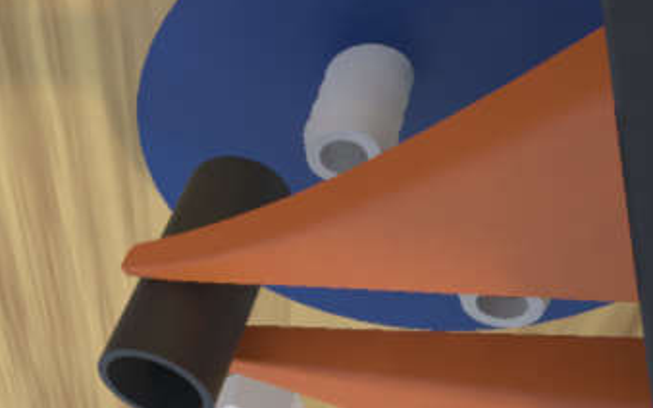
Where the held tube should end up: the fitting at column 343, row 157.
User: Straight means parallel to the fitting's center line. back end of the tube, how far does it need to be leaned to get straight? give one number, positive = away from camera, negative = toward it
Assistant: -5°

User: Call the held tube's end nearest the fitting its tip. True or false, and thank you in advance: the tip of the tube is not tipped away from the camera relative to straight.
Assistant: True

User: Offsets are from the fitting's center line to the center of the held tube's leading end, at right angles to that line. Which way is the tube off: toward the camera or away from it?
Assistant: Away from the camera, 9.1 mm.

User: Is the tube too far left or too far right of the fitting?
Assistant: left

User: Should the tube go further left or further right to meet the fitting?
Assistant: right
